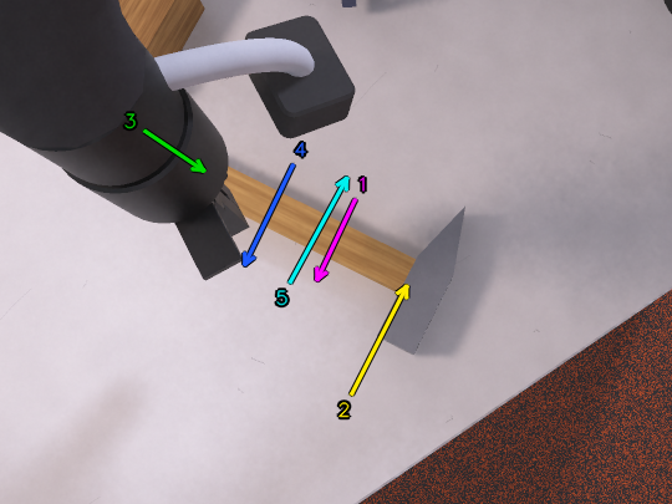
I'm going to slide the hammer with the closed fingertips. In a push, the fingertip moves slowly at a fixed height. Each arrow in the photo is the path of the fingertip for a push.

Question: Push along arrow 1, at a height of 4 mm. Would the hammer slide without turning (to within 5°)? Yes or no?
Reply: No
